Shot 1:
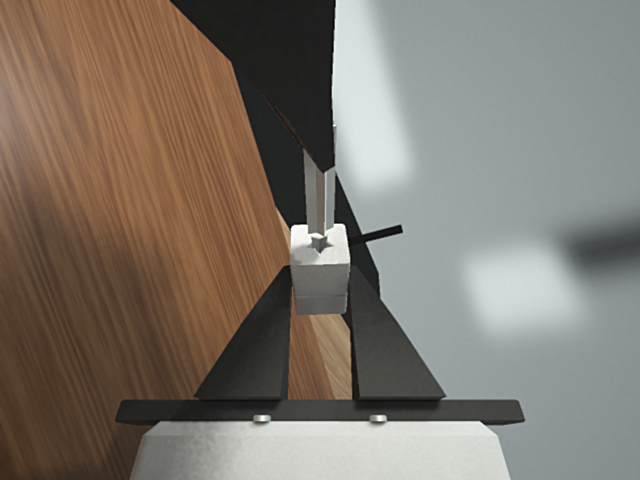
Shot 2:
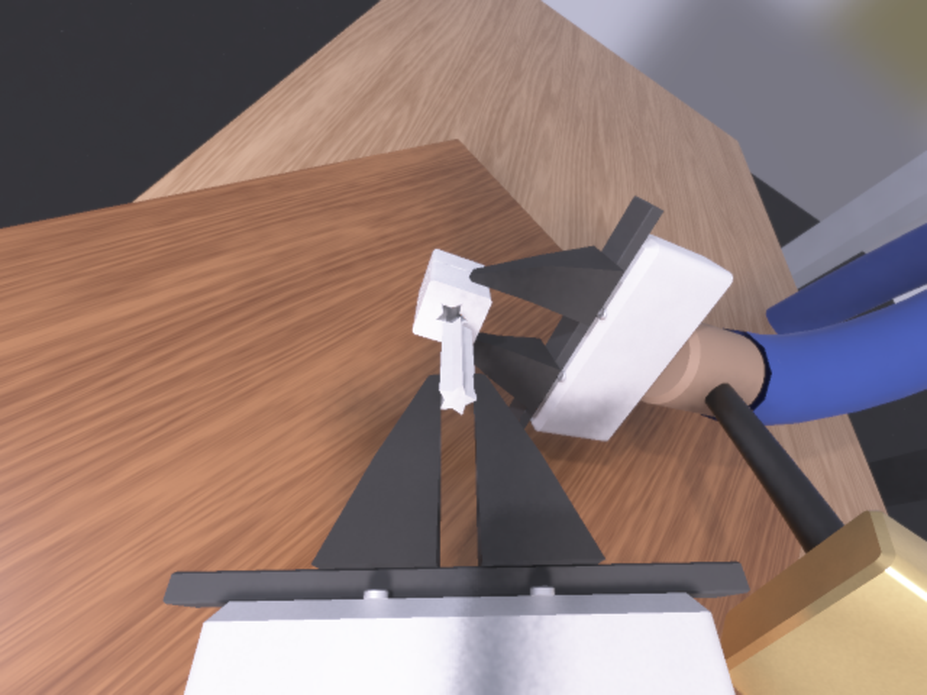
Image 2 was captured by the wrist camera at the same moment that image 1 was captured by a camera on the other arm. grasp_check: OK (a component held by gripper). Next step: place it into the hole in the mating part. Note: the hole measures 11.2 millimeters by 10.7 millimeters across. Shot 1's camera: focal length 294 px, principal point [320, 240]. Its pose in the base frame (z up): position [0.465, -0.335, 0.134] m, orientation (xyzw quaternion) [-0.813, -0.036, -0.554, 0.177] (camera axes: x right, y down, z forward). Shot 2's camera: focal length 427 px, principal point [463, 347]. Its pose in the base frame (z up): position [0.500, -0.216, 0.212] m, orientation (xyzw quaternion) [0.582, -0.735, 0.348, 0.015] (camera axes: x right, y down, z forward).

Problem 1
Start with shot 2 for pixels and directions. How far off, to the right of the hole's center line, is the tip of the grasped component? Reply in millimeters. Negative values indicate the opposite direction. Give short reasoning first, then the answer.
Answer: Leading end at [455, 330], hole at [451, 316]
Gap along the axis ≈ 9.3 mm
Pushed straight in, it lands at [455, 317]
Its miss has a component of 4.1 px to the right
Scale that way ≈ 2.68 px/mm
Offset = 4.1 / 2.68 = 1.5 mm
Final answer: +1.5

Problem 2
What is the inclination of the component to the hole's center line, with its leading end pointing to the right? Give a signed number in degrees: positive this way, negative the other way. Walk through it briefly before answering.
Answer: Leading end at [455, 330]
30 mm back along its center line: [456, 380]
If it were straight, that would be at [456, 380]
The difference has a component of 0.0 px to the right
At about 3.38 px/mm, that's 0.0 / 3.38 = 0.0 mm
Its rear end leans asin(0.0 / 30) = 0° that way
Final answer: 0

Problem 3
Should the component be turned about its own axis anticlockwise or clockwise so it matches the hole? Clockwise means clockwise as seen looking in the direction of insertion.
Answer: Clockwise

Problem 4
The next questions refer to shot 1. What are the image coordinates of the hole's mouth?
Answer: [319, 243]

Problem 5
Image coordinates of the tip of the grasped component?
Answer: [319, 228]

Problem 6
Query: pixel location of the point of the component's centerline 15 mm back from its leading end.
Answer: [318, 195]

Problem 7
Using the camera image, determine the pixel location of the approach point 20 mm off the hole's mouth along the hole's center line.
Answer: [318, 202]

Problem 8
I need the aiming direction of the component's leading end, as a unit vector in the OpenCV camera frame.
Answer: [0.01, 0.74, 0.67]

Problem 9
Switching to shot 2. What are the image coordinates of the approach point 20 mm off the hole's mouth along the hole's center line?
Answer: [451, 344]

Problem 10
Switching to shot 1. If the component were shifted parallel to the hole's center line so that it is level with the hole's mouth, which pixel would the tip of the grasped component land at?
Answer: [319, 245]
